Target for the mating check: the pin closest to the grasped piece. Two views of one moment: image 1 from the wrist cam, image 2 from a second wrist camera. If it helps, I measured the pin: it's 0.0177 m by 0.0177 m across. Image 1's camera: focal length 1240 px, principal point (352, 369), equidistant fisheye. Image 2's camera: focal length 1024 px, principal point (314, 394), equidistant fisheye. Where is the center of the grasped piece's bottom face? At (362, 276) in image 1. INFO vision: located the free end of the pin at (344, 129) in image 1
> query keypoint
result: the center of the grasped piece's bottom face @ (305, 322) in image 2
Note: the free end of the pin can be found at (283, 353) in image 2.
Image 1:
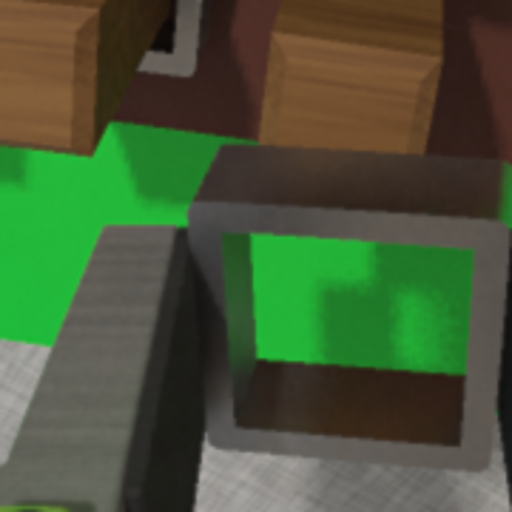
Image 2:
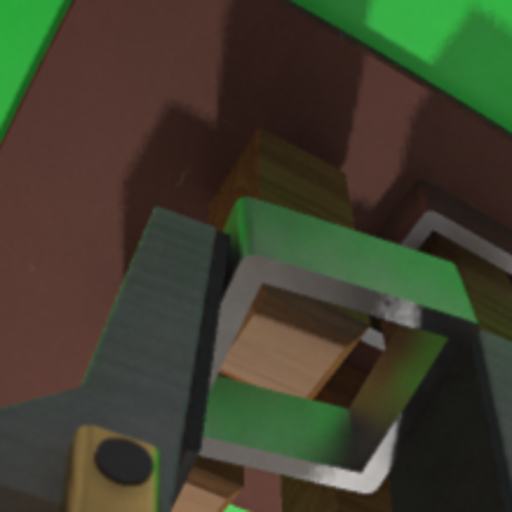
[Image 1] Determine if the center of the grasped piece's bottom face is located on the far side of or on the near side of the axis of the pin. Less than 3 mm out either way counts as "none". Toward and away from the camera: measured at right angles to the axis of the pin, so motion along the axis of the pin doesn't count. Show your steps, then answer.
Image 1: leading end at (362, 276), pin at (344, 129)
Image 2: leading end at (305, 322), pin at (283, 353)
Let g be the gap along the axis, d the offset away from image 1's camera, and s the offset to the right in image 1
s ≈ 3.7 mm
In image 1 it looks 14.7 mm out along the axis: 0.44 g + 0.9 d - 0.03 s = 14.7
In image 2 it looks -3.6 mm out along the axis: 0.6 g - 0.69 d - 0.41 s = -3.6
Solving: g = 9.9 mm, d = 11.6 mm
=> Far side
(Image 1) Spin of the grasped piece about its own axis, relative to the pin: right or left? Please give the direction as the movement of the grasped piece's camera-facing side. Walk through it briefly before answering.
Across its leading end, its midline runs from (223, 267) to (504, 287)
Matched to the pin, that would run from (223, 250) to (501, 304)
So it's rolled about 8° left
=> Left
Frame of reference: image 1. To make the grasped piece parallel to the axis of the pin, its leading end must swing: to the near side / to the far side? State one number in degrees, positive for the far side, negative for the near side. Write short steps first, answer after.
If it were straight, the grasped piece would be seen about 33° from end-on
It's seen about 33° from end-on
Its tail end leans 33 - 33 = 0°
=> 0
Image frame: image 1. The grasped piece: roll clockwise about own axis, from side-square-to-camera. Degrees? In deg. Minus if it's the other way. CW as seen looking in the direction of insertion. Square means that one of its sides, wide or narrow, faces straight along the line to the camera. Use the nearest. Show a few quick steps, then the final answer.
Across its leading end, its midline runs from (223, 267) to (504, 287)
Square to the camera, that would run from (224, 244) to (500, 309)
So it's rolled about 11° counterclockwise
=> -11
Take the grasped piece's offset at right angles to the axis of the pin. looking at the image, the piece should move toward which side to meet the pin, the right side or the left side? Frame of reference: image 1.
the left side
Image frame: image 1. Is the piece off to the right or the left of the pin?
It's off to the right.
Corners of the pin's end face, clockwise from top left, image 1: (286, 59), (420, 80), (398, 195), (271, 176)
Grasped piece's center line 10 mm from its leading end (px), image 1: (349, 331)
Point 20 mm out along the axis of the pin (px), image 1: (330, 225)
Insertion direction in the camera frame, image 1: [0.06, -0.60, 0.79]
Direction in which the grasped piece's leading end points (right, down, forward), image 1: [0.13, -0.59, 0.79]
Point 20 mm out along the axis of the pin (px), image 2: (288, 450)
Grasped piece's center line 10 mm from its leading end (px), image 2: (314, 374)
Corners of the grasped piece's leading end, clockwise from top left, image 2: (239, 192), (460, 264), (359, 430), (156, 379)
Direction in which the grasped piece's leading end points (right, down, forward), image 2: [-0.11, -0.66, 0.74]
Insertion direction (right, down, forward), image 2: [-0.05, -0.63, 0.77]
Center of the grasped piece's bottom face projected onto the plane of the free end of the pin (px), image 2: (302, 280)
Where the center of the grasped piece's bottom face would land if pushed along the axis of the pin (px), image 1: (367, 228)
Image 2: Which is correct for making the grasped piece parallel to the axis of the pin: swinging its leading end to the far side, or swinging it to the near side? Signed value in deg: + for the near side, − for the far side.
-2
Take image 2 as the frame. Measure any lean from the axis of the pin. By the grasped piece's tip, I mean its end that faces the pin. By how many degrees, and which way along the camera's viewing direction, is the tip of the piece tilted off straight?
2° toward the camera
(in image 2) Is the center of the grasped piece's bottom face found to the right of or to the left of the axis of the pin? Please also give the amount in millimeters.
Right, 3.0 mm
